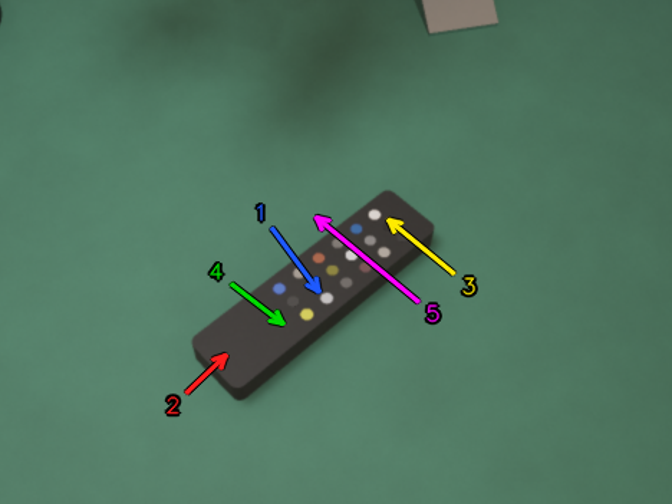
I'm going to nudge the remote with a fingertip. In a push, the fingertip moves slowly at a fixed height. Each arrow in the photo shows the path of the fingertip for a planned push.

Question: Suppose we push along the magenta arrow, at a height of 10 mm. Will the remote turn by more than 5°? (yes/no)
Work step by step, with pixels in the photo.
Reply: The push goes from (417, 301) to (316, 217).
In the photo, it goes mostly left.
The center of mass is at (317, 289).
The push's line passes above the center of mass.
Pushing left, above the center of mass, turns it counterclockwise.
Answer: yes
